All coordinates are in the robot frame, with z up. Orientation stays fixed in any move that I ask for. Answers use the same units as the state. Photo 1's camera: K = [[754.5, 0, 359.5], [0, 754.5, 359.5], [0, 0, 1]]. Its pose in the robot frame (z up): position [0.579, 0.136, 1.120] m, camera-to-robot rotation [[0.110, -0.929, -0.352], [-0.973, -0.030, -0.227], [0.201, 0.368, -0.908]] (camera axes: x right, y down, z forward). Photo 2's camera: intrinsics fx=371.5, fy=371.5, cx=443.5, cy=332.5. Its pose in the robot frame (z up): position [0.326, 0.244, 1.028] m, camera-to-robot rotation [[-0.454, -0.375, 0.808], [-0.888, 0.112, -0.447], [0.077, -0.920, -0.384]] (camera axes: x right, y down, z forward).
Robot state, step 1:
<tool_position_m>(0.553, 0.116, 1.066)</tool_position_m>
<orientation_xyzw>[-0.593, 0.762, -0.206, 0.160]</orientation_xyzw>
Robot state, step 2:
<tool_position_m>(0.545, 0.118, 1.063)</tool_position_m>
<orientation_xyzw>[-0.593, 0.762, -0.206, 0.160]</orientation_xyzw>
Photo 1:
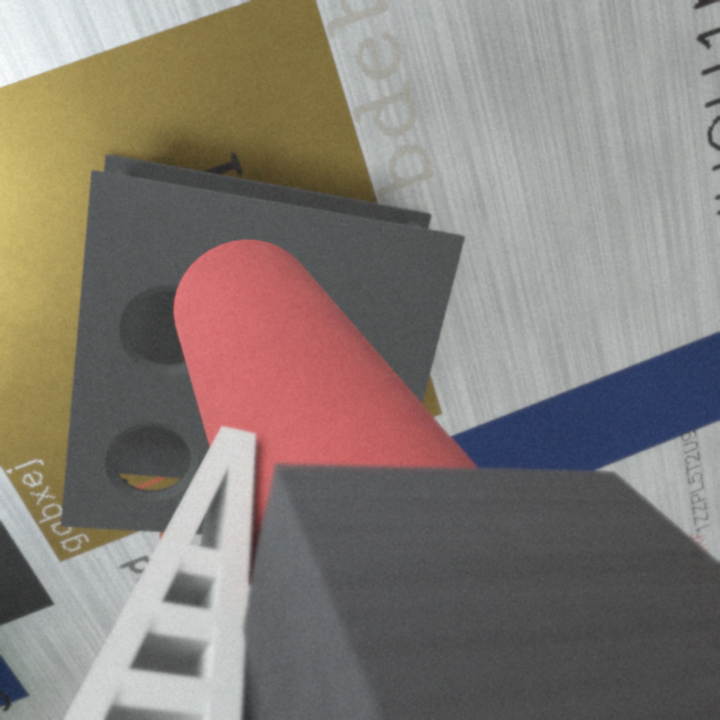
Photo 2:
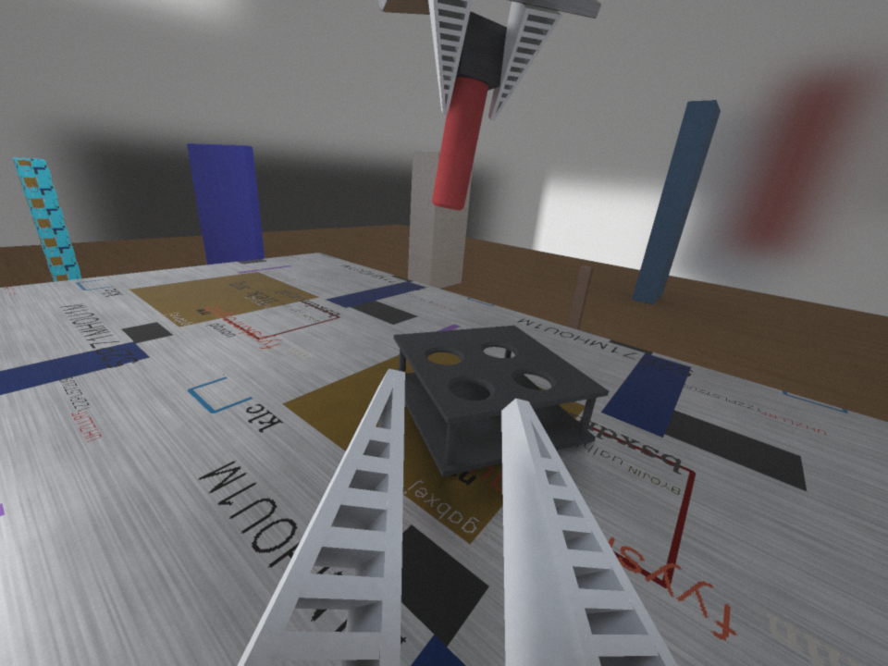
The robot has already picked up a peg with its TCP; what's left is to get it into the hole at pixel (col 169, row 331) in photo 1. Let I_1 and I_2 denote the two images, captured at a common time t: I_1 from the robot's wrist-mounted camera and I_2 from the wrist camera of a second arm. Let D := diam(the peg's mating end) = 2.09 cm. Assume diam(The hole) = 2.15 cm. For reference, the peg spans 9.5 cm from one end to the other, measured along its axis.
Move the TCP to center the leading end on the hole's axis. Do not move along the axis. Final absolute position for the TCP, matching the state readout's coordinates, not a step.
(0.510, 0.131, 1.063)

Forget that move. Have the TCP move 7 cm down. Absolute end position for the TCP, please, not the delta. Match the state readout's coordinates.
(0.545, 0.118, 0.993)
